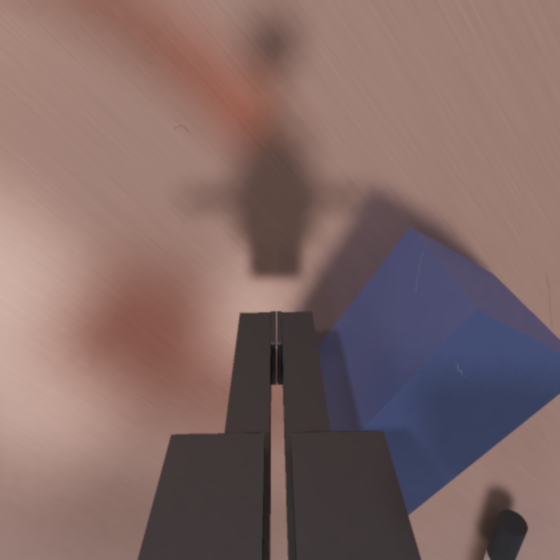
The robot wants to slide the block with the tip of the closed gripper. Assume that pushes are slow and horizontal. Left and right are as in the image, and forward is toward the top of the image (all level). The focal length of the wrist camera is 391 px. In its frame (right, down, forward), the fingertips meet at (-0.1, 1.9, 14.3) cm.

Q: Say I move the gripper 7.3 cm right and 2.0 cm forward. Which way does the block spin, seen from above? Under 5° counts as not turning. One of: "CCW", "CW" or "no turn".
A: CW
